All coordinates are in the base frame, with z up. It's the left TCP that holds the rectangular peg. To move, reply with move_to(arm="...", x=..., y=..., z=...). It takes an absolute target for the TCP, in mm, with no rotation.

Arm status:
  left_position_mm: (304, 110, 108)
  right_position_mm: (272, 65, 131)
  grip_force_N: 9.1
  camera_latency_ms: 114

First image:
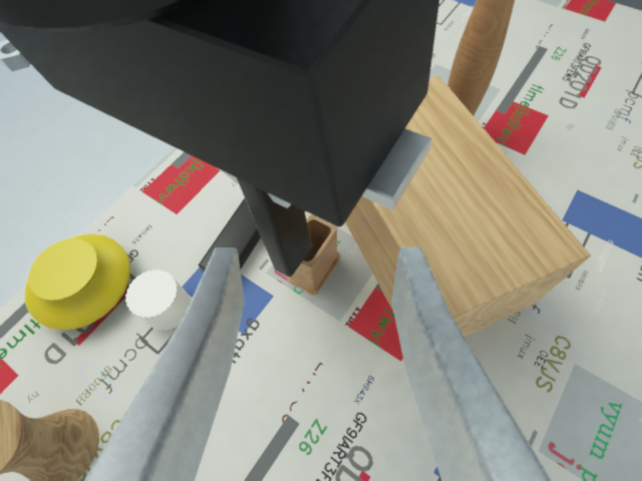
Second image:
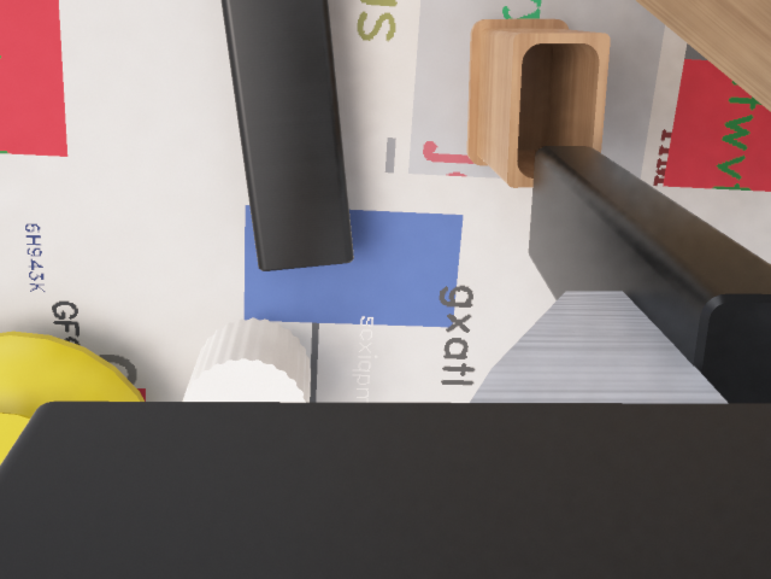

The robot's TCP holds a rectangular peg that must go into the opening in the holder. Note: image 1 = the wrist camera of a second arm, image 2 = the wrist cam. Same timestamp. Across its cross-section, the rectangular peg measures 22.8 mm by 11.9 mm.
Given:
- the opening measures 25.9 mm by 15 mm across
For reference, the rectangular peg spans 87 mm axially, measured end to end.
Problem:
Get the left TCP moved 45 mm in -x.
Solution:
move_to(arm="left", x=259, y=110, z=108)
